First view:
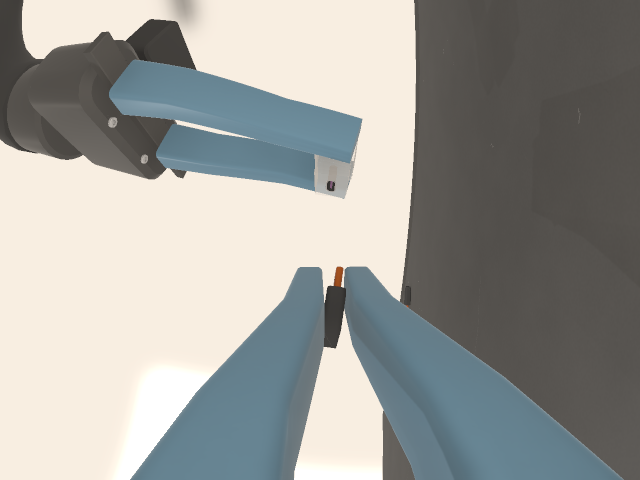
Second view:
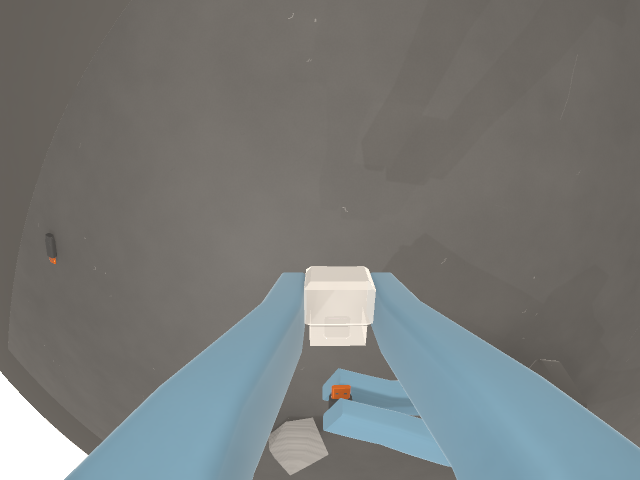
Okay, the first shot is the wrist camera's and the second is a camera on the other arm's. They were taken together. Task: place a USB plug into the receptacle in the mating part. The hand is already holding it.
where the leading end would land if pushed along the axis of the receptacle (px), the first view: (350, 185)
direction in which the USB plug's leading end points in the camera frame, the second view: [0.00, -0.95, -0.30]
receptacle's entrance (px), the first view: (330, 186)
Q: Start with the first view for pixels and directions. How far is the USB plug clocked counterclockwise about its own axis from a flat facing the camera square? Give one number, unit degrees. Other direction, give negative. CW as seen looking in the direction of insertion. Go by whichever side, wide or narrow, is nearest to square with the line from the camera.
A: -2
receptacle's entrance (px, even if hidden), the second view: (336, 335)
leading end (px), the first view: (339, 269)
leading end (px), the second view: (341, 386)
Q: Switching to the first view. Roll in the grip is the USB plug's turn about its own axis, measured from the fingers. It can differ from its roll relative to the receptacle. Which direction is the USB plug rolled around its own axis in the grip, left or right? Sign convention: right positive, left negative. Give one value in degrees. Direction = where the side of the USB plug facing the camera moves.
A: 0
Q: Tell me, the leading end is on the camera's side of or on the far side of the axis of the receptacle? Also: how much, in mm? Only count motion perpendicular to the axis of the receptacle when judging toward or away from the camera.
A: camera's side, 3 mm
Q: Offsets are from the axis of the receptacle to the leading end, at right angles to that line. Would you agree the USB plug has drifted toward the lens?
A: Yes
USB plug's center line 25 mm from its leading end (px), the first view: (329, 340)
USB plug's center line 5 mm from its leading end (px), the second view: (340, 394)
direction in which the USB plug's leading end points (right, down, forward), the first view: [0.15, -0.94, 0.29]
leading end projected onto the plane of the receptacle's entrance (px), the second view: (344, 323)
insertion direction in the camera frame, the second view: [0.00, -0.95, -0.30]
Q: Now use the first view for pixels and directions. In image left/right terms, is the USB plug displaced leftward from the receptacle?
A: No
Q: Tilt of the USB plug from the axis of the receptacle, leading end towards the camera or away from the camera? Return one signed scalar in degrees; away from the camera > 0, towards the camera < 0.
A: 0
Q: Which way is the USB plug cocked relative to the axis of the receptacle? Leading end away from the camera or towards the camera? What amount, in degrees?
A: 0 deg
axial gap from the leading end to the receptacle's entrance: 33 mm
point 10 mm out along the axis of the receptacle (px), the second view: (336, 356)
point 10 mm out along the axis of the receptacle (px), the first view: (327, 209)
